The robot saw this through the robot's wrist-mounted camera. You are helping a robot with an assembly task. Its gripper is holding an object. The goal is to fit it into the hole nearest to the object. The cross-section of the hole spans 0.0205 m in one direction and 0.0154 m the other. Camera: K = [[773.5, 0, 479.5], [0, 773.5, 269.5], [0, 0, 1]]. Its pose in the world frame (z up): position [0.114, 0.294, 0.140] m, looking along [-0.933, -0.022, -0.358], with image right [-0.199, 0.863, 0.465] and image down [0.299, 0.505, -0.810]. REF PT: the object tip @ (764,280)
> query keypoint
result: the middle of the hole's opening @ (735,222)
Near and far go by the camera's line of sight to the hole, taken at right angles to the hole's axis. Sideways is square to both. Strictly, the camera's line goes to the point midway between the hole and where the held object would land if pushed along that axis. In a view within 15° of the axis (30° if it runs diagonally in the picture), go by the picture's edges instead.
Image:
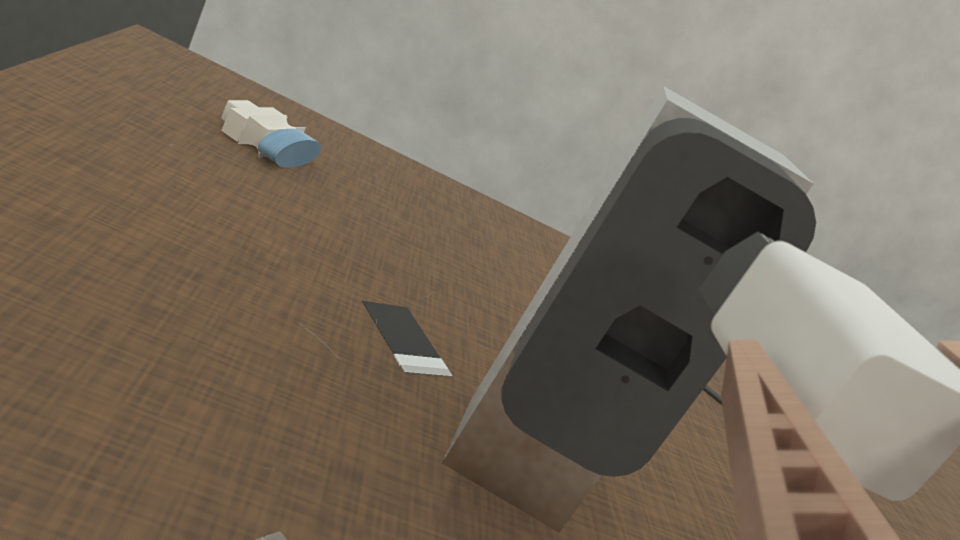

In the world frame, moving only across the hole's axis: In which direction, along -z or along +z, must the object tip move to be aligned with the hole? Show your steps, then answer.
Move right ≈ -0.4 mm, along [0.00, 0.55, 0.83]
Move farther from the camera ≈ -4.8 mm, along [0.00, 0.83, -0.55]
z: -0.4 × 0.83 + -4.8 × -0.55 = 2.3 mm
Answer: +z
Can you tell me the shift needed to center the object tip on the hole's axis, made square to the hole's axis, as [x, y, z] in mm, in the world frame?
[0.0, -4.2, 2.3]
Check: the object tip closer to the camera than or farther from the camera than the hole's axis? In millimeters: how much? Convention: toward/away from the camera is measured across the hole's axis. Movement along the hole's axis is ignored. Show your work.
Tip at (764,280), hole at (735,222)
Gap along the axis ≈ 28.7 mm
Pushed straight in, it lands at (745,240)
Its miss has a component of 20.8 px farther from the camera
Scale that way ≈ 4.32 px/mm
Offset = 20.8 / 4.32 = 4.8 mm
Answer: 4.8 mm farther
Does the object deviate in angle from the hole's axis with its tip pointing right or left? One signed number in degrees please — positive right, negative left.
-7
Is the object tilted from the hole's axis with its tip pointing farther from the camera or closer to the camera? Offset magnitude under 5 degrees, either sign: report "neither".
closer
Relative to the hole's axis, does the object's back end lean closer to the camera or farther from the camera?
farther
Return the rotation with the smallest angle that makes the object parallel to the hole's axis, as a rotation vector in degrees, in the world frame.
[0, 1, -12]
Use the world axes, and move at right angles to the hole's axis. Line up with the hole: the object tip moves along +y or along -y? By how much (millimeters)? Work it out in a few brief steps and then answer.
Move right ≈ -0.4 mm, along [0.00, 0.55, 0.83]
Move farther from the camera ≈ -4.8 mm, along [0.00, 0.83, -0.55]
y: -0.4 × 0.55 + -4.8 × 0.83 = -4.2 mm
Answer: 4.2 mm -y
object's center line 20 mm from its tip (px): (804,328)
